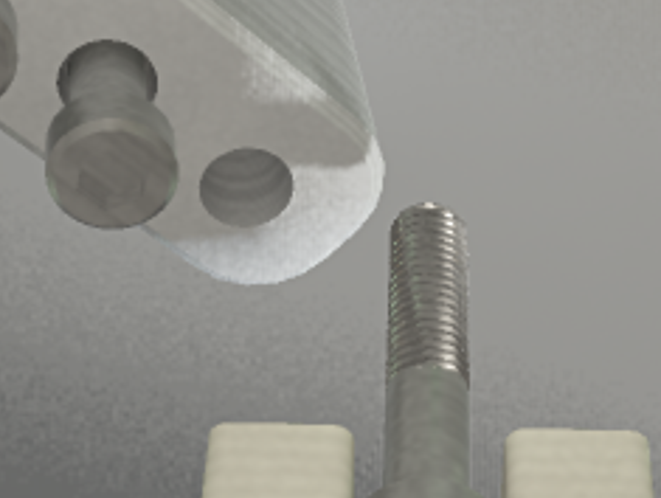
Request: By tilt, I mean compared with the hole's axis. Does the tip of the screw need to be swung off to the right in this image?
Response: No.
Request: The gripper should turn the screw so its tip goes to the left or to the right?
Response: So the tip goes to the left.
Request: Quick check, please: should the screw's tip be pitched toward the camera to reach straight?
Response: No
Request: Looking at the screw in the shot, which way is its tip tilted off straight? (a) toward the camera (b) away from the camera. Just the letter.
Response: a
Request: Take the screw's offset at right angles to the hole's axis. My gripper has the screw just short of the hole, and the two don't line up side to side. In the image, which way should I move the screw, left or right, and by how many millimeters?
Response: Left, 13.1 mm
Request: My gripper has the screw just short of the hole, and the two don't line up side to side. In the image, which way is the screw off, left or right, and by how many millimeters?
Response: Right, 13.1 mm
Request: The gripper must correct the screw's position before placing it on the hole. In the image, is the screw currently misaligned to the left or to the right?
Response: To the right
